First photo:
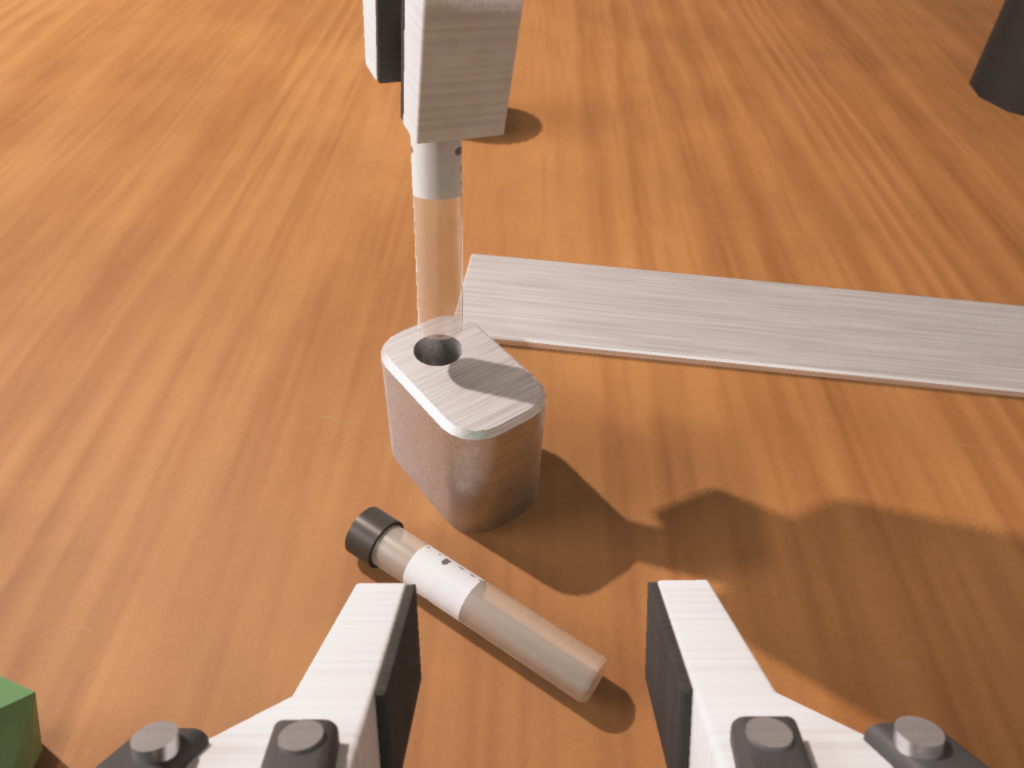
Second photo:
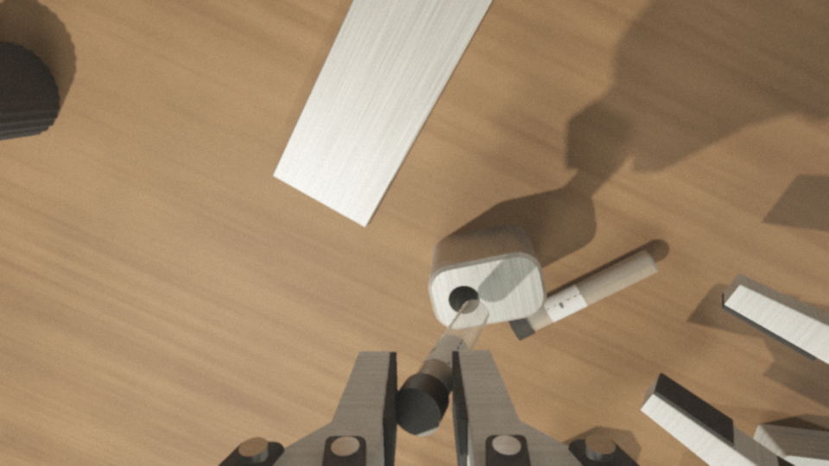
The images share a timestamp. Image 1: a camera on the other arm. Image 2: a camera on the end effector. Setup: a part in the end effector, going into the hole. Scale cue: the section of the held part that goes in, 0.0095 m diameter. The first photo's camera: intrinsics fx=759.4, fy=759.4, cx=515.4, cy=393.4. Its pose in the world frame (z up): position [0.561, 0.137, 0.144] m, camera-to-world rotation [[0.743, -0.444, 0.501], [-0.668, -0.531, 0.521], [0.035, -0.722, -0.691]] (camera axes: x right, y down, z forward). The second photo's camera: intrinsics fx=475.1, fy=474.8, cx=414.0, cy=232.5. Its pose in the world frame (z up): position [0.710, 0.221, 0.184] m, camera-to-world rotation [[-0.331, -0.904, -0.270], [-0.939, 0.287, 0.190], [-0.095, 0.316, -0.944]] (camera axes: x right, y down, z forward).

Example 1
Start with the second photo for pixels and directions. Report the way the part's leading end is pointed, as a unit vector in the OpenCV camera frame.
[0.34, -0.21, 0.92]

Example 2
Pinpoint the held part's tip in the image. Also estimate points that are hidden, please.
[475, 312]

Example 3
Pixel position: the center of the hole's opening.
[464, 299]

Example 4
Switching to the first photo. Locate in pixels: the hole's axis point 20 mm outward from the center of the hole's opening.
[434, 276]

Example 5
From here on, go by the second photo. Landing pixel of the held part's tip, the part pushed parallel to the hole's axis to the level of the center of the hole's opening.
[474, 301]

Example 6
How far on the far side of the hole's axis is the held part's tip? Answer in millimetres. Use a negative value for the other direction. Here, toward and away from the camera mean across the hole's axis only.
1

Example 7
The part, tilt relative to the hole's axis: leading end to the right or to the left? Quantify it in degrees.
Right, 14°

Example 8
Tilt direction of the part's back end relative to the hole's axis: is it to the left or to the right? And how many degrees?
Left, 14°

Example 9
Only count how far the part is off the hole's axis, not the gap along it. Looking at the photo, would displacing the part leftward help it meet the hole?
Yes

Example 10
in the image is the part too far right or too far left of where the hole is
too far right

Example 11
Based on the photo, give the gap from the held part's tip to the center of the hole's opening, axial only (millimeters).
8 mm

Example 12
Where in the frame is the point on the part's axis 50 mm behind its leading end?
[429, 389]

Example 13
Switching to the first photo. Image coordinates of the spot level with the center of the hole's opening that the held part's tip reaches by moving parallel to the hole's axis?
[442, 360]

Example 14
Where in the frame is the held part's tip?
[440, 331]

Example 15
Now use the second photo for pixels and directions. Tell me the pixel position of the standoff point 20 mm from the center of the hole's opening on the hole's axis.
[464, 328]

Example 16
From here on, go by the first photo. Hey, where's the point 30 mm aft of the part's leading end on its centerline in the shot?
[437, 190]

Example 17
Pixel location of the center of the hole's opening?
[438, 349]

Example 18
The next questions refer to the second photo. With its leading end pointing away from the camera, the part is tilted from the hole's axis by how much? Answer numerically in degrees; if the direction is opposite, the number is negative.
6
